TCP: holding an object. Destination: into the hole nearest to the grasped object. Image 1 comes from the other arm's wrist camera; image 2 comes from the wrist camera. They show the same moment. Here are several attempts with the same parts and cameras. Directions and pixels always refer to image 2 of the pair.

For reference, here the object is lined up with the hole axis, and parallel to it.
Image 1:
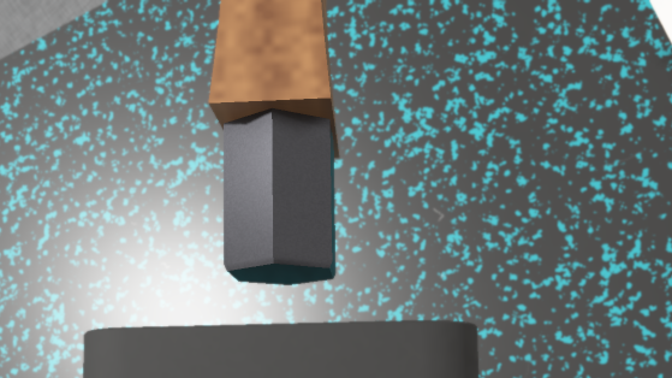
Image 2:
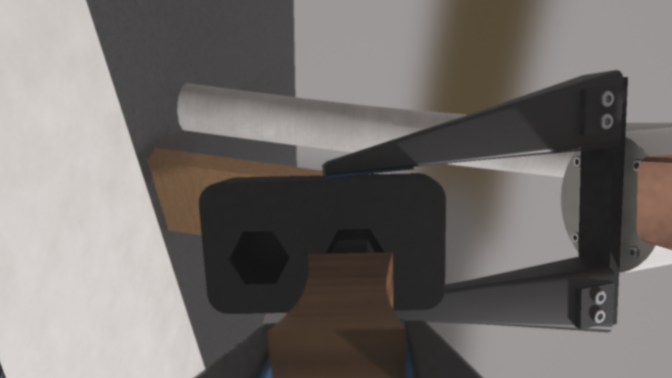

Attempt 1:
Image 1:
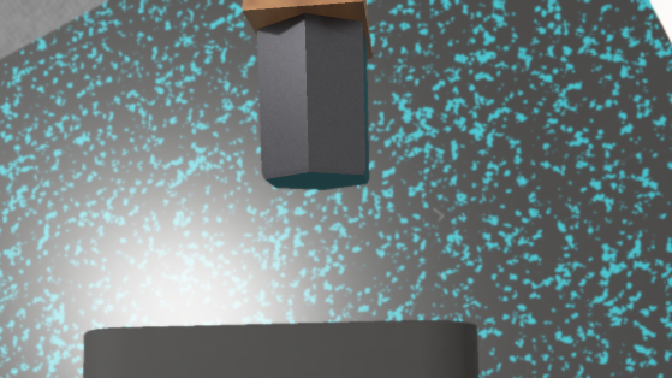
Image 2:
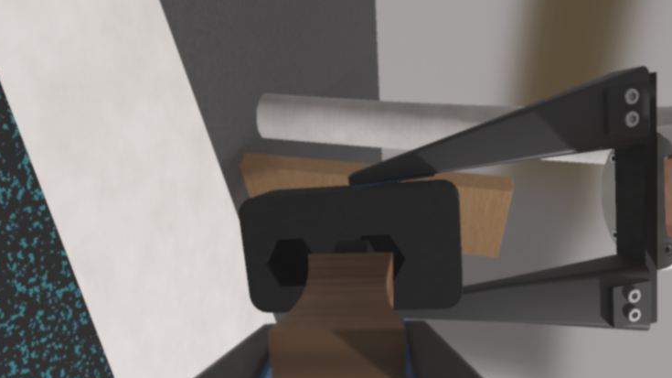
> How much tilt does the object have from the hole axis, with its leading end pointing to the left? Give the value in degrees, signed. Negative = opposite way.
9
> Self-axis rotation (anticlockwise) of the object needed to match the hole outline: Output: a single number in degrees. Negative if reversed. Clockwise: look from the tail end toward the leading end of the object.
3
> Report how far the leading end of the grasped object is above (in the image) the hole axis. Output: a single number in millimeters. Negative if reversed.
4.9
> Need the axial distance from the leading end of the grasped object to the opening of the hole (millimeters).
25.6 mm
